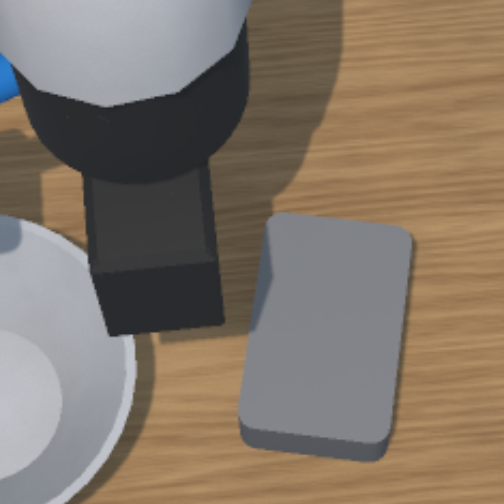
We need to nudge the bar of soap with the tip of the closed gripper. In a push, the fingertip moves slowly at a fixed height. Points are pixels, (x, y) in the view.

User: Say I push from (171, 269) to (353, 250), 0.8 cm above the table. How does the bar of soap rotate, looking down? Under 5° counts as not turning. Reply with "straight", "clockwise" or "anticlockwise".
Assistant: clockwise
